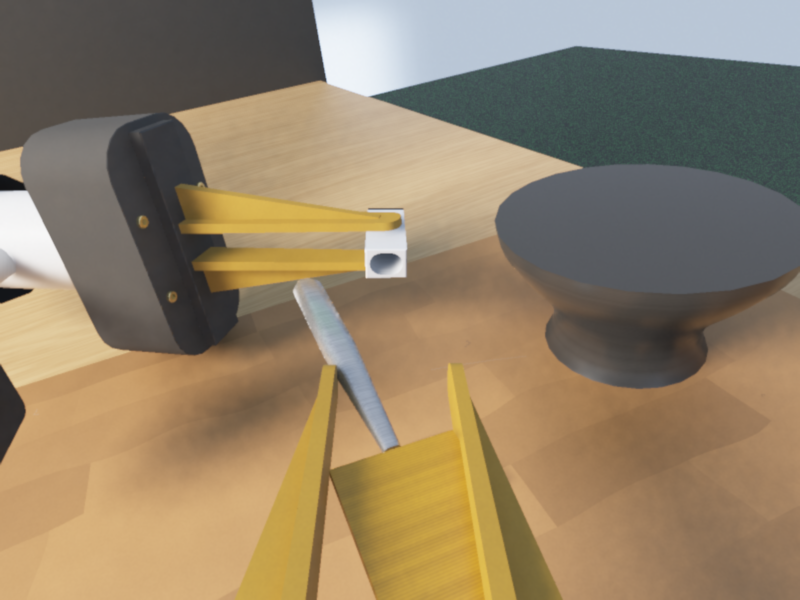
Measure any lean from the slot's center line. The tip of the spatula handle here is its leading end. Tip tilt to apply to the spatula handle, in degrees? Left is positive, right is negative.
-21°
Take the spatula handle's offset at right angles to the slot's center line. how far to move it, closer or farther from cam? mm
closer, 7 mm
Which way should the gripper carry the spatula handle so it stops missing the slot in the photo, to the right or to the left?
It should carry it to the right.
